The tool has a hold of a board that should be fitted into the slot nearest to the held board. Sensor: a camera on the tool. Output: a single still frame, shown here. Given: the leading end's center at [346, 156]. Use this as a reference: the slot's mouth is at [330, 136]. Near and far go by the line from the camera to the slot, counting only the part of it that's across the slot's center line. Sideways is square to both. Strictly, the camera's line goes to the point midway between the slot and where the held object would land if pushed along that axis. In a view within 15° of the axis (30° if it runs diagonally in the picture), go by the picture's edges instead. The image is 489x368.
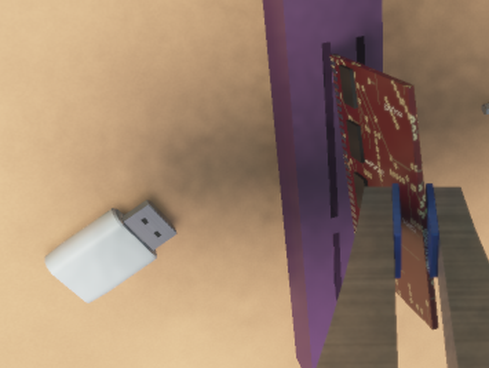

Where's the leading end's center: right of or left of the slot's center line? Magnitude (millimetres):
right, 0.1 mm
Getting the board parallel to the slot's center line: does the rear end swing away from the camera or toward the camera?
away
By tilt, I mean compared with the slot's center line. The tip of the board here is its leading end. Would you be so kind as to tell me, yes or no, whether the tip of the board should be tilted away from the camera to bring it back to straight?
No
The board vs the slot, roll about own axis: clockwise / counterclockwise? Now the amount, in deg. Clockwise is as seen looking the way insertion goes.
0°
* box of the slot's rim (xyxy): [321, 41, 338, 218]
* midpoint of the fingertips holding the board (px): [411, 203]
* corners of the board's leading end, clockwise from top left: [330, 57], [335, 56], [361, 248], [356, 249]
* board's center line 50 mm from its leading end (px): [420, 212]
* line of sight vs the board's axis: 23°
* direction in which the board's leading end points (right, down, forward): [-0.38, -0.28, 0.88]
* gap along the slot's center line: 12.0 mm
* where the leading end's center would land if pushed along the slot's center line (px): [331, 135]
